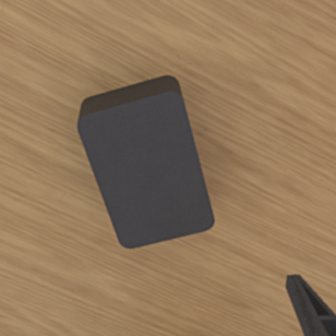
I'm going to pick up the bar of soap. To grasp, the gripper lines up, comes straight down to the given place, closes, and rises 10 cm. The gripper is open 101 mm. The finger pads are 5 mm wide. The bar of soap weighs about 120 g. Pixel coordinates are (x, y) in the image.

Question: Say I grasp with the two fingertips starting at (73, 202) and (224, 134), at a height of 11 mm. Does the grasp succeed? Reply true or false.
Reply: true
